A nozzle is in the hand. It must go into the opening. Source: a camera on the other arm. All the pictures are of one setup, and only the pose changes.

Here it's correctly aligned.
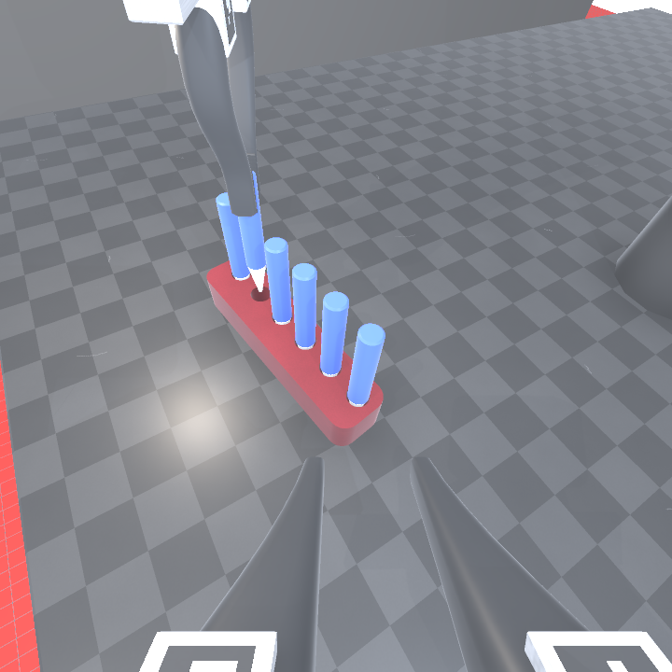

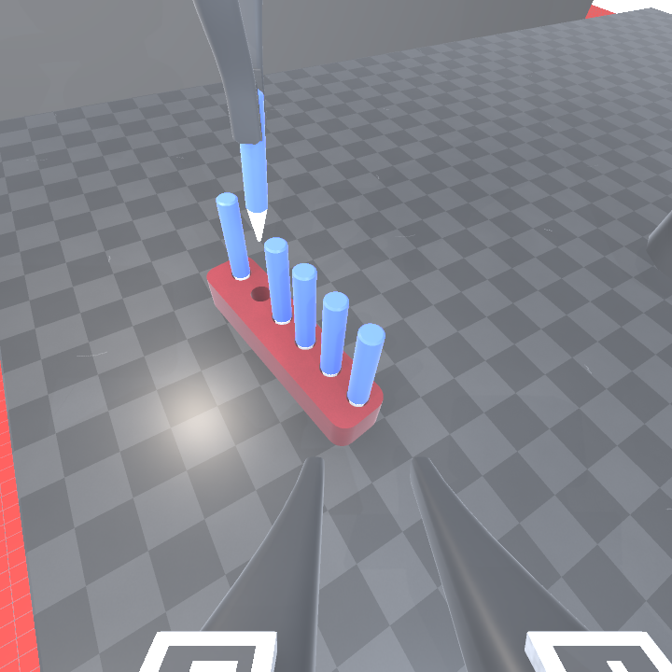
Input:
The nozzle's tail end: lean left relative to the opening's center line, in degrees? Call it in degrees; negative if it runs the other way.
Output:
-3
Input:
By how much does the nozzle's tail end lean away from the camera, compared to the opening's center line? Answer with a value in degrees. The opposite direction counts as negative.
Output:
-3
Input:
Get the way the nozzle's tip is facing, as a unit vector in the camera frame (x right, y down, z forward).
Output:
[-0.11, 0.55, 0.83]
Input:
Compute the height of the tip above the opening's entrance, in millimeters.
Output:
36

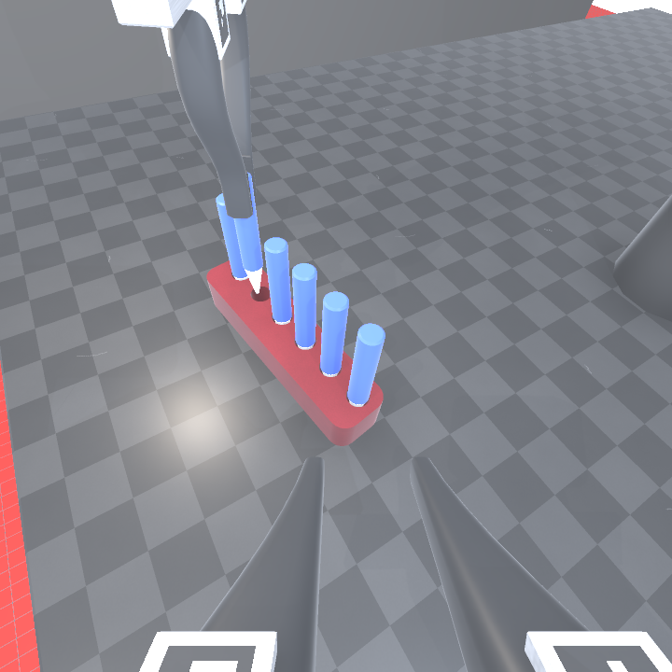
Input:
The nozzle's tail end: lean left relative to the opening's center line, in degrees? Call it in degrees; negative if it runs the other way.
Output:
0
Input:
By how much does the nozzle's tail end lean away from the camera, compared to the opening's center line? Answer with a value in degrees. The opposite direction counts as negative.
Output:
0
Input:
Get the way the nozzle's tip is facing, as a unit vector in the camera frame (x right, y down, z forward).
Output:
[-0.05, 0.58, 0.81]
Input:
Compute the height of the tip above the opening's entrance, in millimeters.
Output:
3

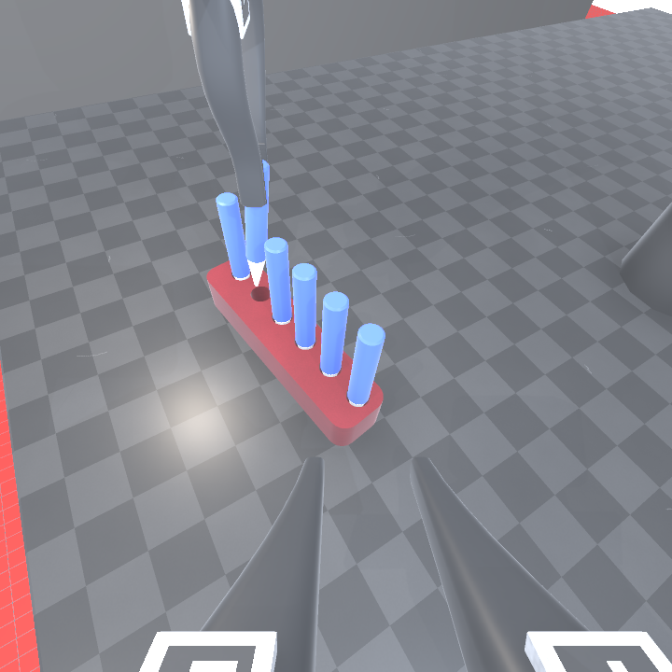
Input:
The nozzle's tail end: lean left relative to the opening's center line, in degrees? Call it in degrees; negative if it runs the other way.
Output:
-6
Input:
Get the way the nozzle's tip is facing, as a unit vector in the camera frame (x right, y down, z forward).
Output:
[-0.16, 0.59, 0.79]
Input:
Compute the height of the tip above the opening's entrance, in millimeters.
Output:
8

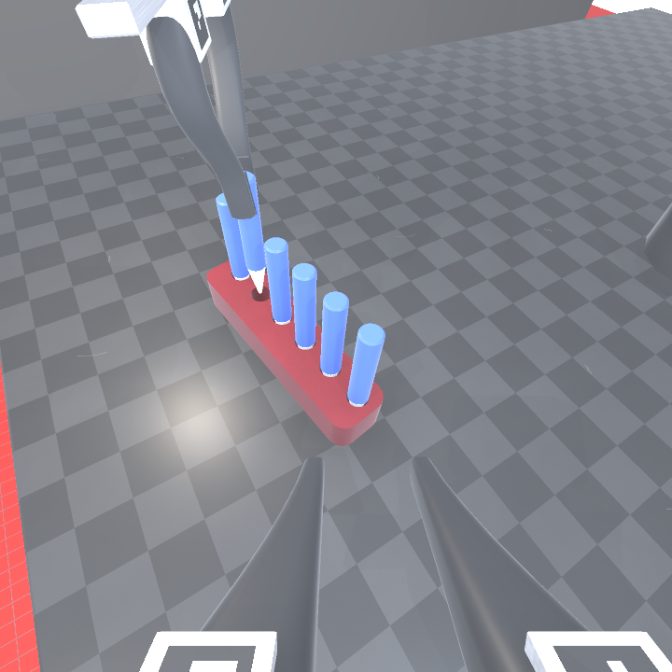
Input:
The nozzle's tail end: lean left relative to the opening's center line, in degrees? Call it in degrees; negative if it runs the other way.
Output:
0
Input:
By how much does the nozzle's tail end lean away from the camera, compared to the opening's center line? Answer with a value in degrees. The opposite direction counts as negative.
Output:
0
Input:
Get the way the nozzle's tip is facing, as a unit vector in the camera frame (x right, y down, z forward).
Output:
[-0.05, 0.58, 0.81]
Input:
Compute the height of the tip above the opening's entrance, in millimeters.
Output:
1

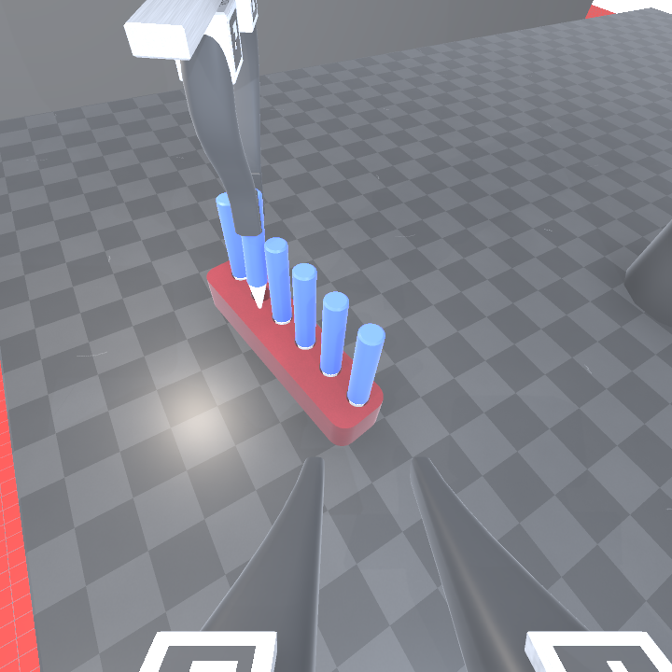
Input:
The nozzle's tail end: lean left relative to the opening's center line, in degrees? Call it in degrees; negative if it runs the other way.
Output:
-2
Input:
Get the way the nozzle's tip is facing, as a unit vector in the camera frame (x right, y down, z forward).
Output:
[-0.10, 0.58, 0.81]
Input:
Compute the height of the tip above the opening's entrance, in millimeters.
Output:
0

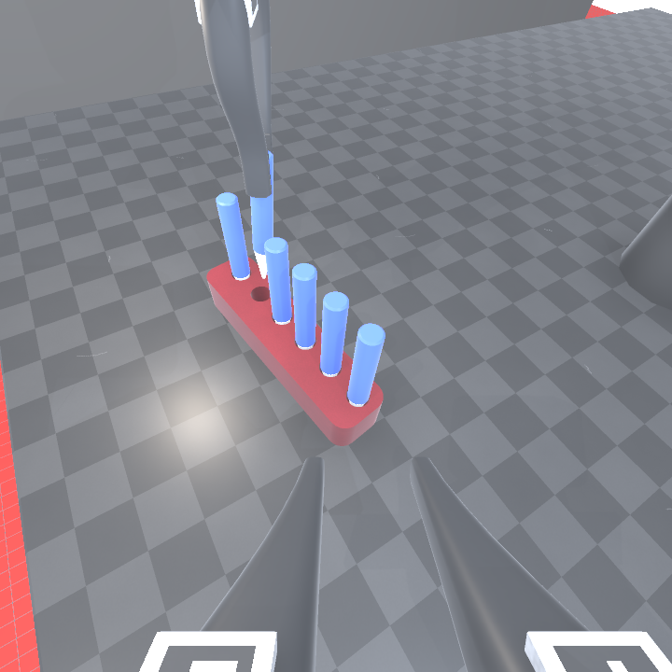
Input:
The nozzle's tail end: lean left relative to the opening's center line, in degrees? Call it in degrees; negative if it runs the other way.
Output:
-5
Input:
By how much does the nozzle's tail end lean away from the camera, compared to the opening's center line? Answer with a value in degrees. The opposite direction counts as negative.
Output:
0
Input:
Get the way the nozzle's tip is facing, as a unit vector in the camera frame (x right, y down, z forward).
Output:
[-0.13, 0.60, 0.79]
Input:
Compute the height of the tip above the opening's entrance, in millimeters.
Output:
9
